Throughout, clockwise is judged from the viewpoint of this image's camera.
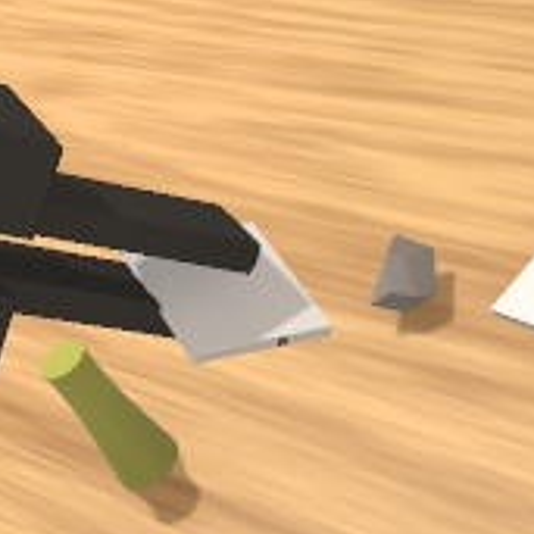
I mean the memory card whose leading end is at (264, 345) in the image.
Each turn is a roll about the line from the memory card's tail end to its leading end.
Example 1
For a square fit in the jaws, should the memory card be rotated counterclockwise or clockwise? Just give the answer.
clockwise
